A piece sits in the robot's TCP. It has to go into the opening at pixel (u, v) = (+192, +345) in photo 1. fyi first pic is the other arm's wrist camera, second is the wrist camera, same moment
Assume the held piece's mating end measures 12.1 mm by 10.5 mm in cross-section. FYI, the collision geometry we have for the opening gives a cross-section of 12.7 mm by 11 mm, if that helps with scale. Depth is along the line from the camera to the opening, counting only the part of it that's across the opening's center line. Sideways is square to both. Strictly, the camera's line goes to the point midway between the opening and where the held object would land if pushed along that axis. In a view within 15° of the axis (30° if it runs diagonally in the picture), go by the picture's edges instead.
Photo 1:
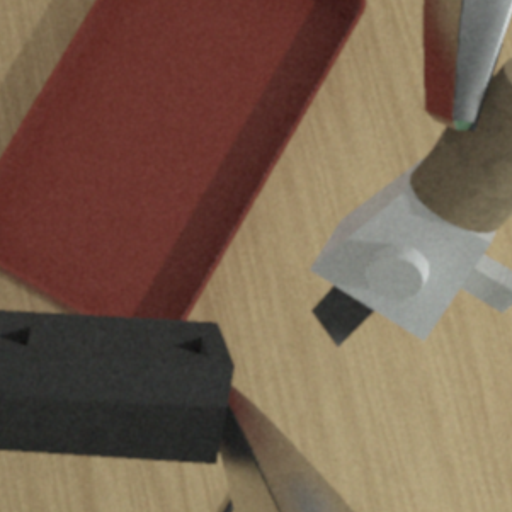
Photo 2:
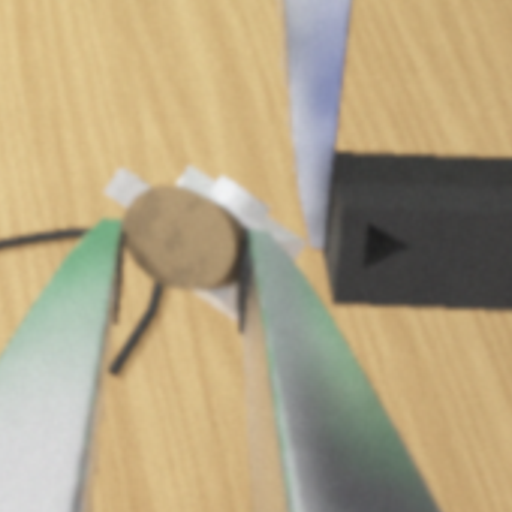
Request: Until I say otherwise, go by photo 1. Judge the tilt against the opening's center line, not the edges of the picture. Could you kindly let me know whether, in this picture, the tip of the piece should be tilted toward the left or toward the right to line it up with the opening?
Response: The tip should be tilted toward the right.
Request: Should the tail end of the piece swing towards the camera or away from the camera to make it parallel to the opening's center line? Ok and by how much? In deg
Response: 26 deg away
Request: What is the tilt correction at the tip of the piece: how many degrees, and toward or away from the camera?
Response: 26° toward the camera
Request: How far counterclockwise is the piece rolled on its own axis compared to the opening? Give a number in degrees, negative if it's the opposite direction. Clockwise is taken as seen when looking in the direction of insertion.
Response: -29
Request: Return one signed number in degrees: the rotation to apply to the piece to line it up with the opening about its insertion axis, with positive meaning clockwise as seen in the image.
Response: -29
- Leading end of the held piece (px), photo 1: [333, 326]
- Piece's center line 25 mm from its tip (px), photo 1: [389, 267]
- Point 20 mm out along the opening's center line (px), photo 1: [202, 278]
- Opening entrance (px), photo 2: [380, 246]
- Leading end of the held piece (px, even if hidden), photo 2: [231, 249]
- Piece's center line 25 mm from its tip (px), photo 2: [217, 246]
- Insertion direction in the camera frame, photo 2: [0.03, -0.38, 0.93]
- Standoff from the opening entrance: 9.7 mm
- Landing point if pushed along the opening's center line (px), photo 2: [230, 229]
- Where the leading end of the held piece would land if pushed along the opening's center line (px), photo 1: [325, 358]
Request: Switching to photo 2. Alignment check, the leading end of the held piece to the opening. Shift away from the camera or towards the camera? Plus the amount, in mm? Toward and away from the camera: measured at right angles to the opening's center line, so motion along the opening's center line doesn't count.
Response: 11.1 mm away
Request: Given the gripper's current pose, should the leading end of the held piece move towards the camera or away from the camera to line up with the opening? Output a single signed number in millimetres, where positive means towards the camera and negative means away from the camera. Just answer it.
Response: -11.1
